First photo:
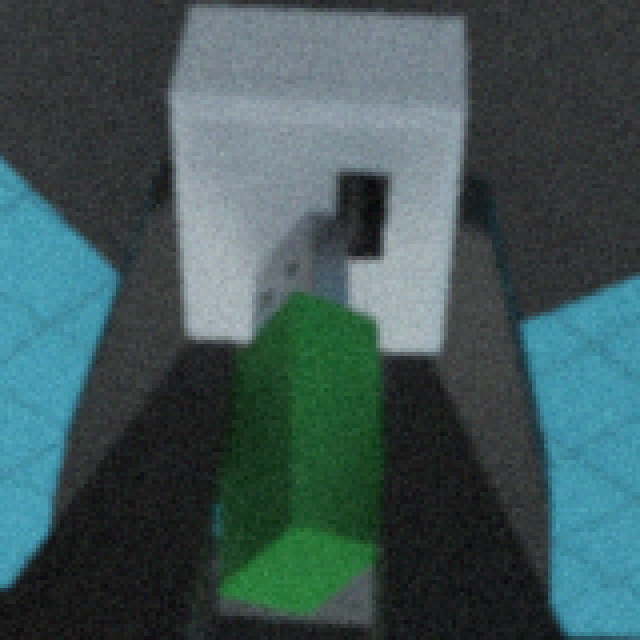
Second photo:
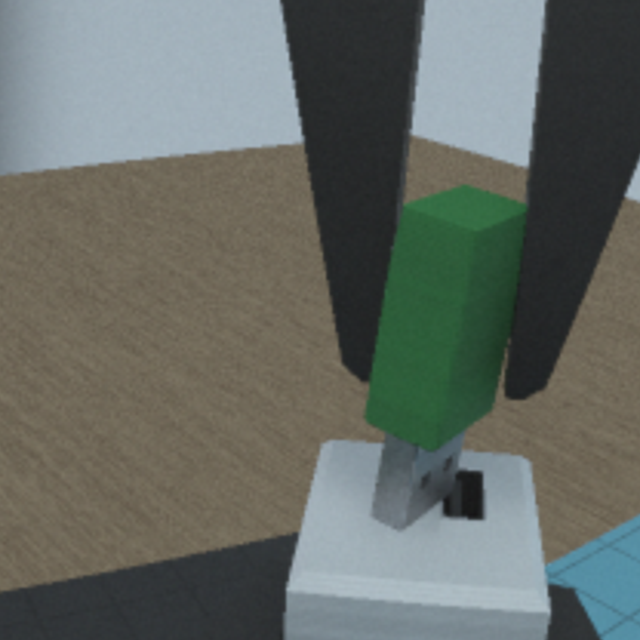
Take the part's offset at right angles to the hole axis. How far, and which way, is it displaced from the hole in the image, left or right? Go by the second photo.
6.0 mm left
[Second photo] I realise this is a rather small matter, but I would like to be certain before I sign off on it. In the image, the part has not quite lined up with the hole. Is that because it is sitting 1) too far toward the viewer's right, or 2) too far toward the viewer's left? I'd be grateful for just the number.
2
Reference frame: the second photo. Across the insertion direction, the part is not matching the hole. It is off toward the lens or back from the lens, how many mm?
Toward the lens, 4.8 mm.
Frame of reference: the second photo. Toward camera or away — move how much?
4.8 mm away from the camera.
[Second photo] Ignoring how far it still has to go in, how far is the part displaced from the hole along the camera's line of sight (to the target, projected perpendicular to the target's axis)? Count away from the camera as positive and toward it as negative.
-4.8 mm
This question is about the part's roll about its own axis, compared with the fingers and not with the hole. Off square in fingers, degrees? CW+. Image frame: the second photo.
+26°
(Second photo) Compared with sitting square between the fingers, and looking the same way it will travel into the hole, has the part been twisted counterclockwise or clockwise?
clockwise
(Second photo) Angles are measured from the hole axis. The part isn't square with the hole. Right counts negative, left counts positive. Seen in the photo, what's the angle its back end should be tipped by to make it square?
5°
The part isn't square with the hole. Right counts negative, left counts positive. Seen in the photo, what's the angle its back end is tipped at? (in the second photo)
-5°
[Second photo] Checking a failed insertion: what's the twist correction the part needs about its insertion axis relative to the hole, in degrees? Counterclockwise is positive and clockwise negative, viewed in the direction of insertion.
29°
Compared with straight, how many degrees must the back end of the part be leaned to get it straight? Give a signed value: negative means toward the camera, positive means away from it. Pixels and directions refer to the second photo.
+3°
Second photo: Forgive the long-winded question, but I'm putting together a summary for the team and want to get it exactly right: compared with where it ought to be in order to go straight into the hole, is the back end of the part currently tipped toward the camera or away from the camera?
Toward
